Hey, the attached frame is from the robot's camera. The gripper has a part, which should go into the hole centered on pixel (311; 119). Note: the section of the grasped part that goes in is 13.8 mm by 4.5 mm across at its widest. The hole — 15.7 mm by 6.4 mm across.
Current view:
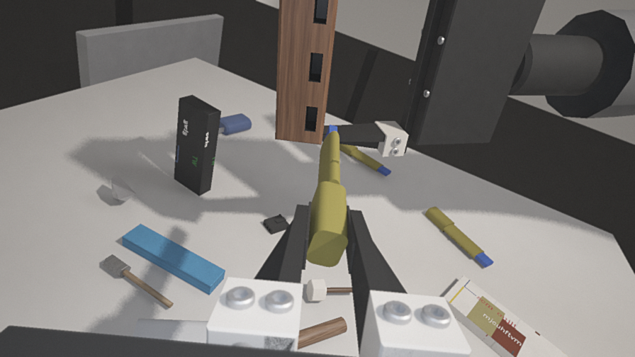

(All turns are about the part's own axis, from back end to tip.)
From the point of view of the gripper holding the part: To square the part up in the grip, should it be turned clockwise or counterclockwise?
Counterclockwise

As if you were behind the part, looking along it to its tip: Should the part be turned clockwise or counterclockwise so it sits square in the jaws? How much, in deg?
11 degrees counterclockwise

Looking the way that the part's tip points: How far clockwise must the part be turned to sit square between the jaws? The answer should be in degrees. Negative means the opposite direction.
-11
